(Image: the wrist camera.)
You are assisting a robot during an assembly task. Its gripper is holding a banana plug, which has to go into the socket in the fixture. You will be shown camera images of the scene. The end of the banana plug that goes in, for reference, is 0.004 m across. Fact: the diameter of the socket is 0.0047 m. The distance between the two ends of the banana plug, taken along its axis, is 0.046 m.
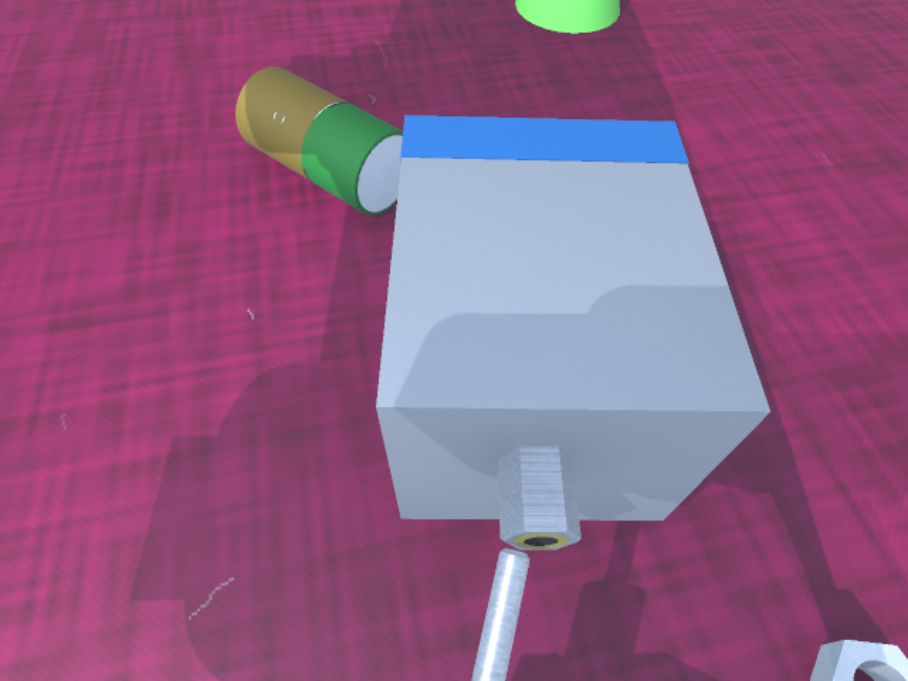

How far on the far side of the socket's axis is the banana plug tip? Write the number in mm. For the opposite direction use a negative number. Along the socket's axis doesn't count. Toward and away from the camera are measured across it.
-2
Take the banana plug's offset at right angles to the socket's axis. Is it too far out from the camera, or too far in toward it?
Too far in toward the camera, 2 mm.
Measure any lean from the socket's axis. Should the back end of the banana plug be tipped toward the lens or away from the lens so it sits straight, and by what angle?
Toward the lens, 13°
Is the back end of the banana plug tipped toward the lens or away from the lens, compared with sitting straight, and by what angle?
Away from the lens, 13°
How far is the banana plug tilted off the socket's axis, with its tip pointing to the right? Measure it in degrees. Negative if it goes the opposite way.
+16
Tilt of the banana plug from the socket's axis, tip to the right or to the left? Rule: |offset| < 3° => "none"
Right
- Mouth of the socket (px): [540, 541]
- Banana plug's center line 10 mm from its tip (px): [498, 633]
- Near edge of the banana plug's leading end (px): [514, 550]
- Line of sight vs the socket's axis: 75°
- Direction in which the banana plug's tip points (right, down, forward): [0.25, -0.91, 0.34]
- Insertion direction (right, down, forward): [0.00, -0.82, 0.58]
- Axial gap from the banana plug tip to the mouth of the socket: 2 mm
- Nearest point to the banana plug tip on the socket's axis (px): [541, 553]
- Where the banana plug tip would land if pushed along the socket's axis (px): [515, 538]
